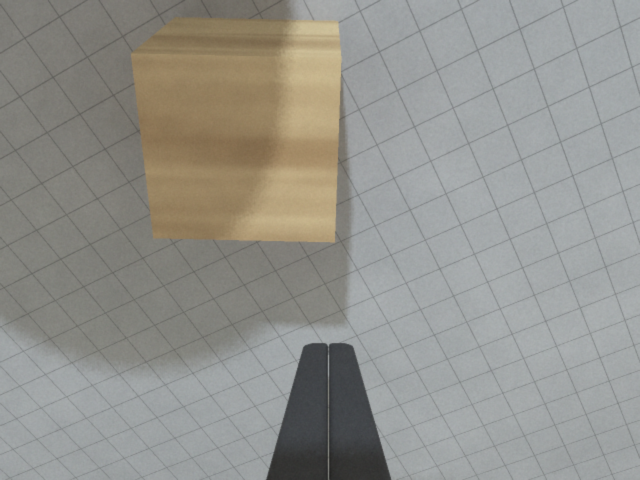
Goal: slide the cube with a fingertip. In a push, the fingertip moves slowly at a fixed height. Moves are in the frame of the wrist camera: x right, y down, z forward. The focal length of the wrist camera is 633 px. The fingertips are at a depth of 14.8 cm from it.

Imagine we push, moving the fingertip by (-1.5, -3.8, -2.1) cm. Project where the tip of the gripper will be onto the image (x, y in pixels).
(256, 179)

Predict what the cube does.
It slides along with almost no turn.
